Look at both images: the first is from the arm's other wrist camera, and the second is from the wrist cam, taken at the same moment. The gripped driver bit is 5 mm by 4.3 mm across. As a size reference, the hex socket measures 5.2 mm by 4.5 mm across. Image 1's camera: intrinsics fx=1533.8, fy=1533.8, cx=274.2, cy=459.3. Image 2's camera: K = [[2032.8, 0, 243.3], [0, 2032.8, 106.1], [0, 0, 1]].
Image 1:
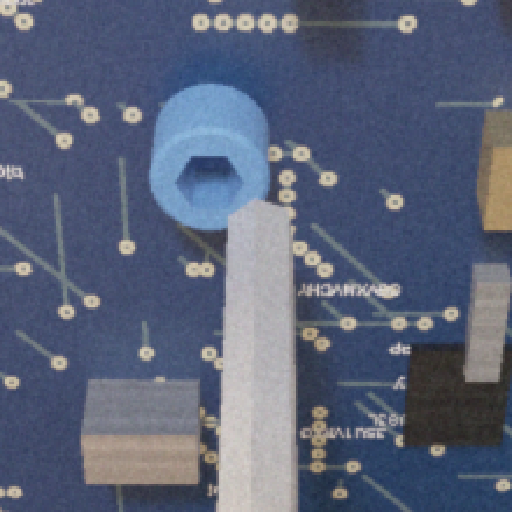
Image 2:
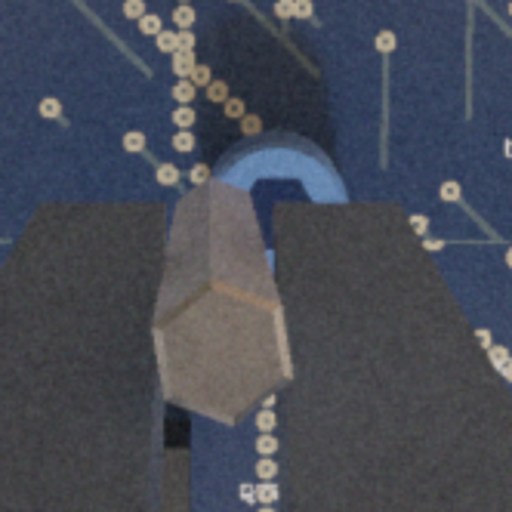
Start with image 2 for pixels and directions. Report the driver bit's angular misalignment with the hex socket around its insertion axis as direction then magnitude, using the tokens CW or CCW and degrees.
CW 21

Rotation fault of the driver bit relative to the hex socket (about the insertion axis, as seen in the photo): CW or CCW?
CW

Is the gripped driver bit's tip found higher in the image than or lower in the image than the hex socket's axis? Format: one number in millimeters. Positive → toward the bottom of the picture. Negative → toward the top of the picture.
-1

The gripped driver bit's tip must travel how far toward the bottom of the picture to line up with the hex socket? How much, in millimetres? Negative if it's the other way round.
+1

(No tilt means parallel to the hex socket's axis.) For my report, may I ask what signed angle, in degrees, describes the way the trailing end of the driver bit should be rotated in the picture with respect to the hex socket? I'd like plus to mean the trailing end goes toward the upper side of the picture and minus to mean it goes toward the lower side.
-4°

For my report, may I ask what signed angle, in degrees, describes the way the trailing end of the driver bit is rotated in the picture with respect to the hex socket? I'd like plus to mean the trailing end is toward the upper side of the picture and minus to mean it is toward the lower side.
+4°
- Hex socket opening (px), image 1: (209,183)
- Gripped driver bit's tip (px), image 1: (260,224)
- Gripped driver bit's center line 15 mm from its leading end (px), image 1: (259,361)
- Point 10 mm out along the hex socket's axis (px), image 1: (205,257)
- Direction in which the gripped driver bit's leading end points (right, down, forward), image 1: [0.00, -0.70, 0.71]
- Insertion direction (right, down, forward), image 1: [-0.01, -0.65, 0.76]
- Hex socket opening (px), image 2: (277,213)
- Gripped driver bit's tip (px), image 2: (215,217)
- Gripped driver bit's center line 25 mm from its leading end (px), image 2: (218,261)
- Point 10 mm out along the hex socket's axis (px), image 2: (283,239)
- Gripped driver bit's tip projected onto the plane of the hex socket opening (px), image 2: (215,205)
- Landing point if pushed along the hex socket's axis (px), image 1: (261,189)

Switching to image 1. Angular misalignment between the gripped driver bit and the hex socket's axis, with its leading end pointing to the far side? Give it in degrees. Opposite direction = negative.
-4

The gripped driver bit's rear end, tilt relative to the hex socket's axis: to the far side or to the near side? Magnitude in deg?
4° to the far side
